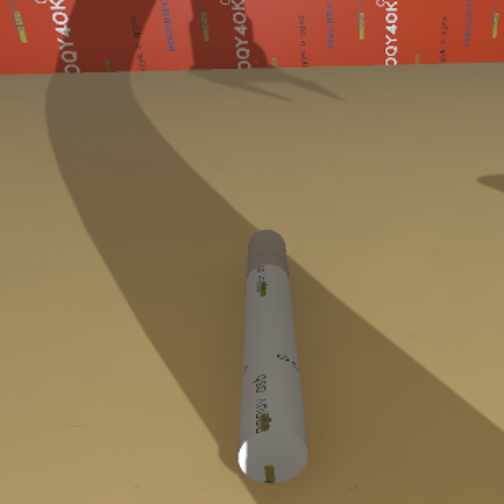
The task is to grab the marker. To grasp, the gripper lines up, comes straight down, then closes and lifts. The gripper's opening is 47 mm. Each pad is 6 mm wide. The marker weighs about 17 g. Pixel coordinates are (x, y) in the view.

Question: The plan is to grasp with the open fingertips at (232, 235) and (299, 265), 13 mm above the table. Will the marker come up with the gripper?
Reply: No.
